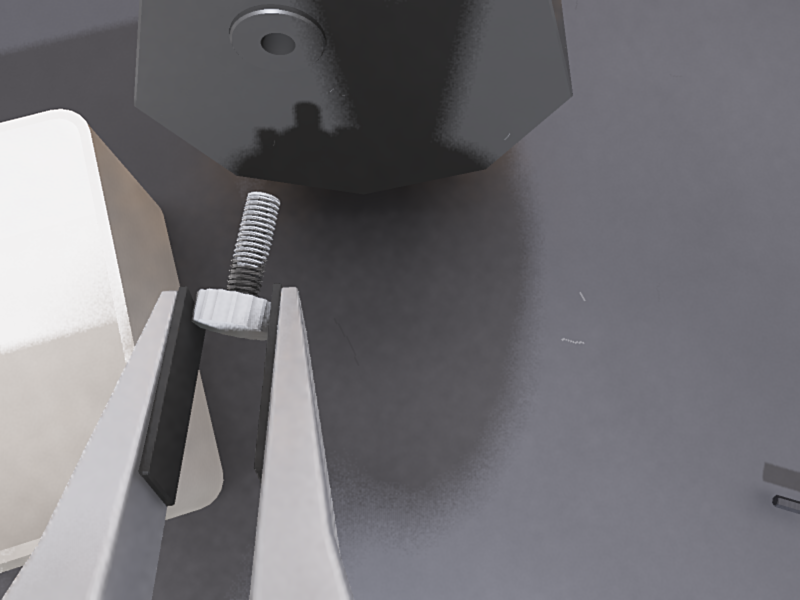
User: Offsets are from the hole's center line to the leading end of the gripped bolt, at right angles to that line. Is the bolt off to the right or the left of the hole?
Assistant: It's off to the left.
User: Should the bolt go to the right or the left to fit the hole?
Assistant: It should go to the right.
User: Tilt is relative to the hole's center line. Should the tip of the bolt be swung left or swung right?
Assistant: It should be swung left.
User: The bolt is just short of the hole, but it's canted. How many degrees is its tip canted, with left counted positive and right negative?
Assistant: -11°
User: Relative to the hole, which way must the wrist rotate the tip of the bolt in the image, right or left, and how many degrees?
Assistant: Left, 11 degrees
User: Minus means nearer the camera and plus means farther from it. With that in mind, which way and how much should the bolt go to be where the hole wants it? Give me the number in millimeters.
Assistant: -1.0 mm
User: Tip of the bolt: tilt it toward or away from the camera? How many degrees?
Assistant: Away, 3°
